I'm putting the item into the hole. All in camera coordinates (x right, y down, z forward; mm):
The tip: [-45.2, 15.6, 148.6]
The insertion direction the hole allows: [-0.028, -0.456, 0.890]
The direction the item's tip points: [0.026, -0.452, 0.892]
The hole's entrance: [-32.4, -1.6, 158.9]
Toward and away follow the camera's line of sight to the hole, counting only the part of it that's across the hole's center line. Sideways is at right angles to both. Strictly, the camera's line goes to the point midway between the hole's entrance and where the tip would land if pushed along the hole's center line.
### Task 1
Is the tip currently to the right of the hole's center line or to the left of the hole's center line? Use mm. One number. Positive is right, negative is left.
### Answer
-7.6

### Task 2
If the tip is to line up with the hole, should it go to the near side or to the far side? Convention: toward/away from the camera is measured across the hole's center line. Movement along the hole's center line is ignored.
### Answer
near side

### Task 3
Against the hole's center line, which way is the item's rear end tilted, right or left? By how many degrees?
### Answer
3° left
